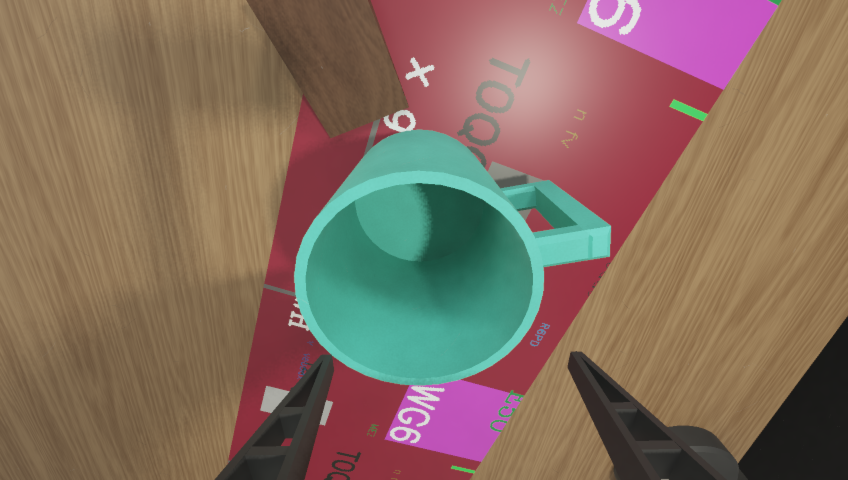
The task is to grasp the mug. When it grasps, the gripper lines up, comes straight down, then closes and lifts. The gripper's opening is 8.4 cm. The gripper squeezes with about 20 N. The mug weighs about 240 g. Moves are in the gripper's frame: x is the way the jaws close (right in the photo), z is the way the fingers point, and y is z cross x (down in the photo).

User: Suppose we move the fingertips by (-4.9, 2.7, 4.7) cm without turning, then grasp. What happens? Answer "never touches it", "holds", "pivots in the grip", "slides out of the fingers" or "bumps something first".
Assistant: never touches it
